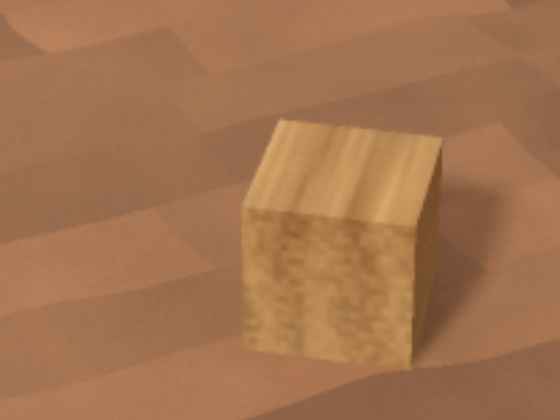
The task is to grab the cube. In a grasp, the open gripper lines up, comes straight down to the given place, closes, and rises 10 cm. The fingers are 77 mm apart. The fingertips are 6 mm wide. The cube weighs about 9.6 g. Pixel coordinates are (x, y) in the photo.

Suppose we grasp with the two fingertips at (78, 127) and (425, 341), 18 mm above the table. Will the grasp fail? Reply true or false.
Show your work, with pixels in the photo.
Way in: clear.
The fingers overlap it by 7 mm from their tips.
They only catch its edge, so the first finger pushes it aside.
Answer: true
